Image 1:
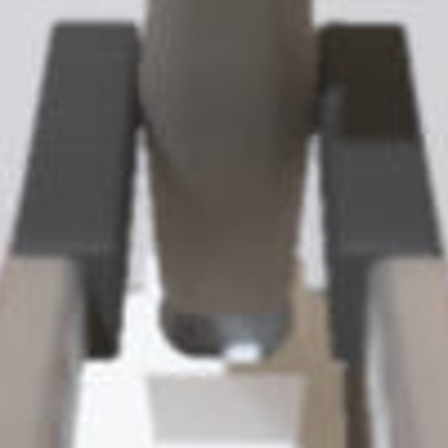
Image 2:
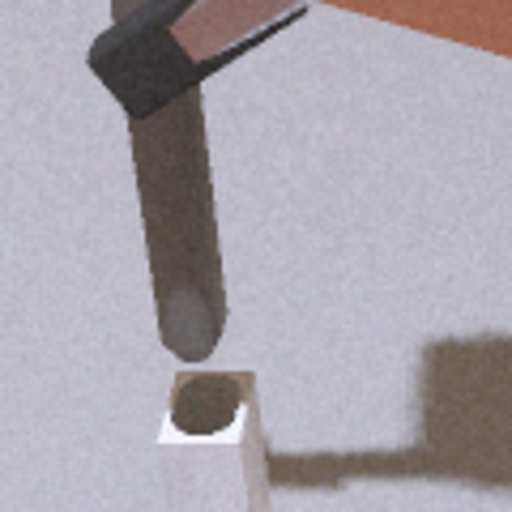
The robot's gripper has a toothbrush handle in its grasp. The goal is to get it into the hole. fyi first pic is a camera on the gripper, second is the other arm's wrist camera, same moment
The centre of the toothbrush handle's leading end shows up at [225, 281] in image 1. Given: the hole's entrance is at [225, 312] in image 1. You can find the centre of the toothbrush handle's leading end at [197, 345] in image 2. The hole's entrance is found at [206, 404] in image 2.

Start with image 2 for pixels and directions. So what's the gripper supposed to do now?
It's lined up and straight, so guide it straight in.

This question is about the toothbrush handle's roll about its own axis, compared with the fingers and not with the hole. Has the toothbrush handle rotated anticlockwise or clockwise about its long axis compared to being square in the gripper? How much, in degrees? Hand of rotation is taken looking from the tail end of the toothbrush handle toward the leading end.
0°
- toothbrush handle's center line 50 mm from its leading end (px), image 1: [228, 111]
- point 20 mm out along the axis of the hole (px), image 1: [226, 258]
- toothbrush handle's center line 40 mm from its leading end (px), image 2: [165, 112]
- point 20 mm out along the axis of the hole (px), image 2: [191, 299]
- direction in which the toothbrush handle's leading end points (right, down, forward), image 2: [0.12, 0.81, 0.58]
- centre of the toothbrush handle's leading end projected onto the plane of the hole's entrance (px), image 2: [205, 404]
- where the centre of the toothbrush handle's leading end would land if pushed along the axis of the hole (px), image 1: [225, 311]
